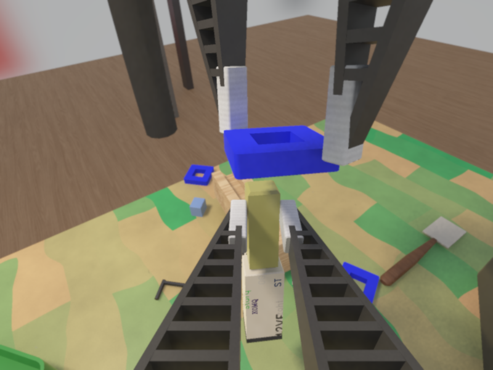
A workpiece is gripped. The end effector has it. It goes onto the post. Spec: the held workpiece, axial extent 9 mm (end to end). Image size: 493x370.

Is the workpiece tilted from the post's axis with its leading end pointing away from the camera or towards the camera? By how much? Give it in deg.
Towards, 0.3°
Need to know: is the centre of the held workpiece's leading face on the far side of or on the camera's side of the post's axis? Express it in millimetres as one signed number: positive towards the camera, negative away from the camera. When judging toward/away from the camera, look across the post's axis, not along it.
30
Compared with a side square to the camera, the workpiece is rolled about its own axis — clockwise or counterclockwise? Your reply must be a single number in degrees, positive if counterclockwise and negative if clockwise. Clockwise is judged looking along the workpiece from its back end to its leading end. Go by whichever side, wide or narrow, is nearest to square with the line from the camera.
15.6
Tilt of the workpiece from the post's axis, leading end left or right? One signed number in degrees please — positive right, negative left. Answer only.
-0.1
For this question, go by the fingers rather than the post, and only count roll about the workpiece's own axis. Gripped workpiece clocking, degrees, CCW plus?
-30.7°
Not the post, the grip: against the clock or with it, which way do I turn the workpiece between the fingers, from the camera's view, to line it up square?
against
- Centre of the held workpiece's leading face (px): (275, 159)
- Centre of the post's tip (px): (261, 185)
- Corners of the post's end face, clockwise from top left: (247, 181), (271, 180), (277, 190), (250, 191)
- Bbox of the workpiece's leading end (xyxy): [224, 144, 340, 180]
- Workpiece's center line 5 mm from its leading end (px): (275, 146)
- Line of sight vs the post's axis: 66.2°
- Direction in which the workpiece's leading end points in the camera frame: [0.02, 0.92, 0.40]
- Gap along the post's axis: 24 mm
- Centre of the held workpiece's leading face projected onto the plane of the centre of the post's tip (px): (274, 213)
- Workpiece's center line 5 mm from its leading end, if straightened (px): (275, 146)
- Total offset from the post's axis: 30 mm
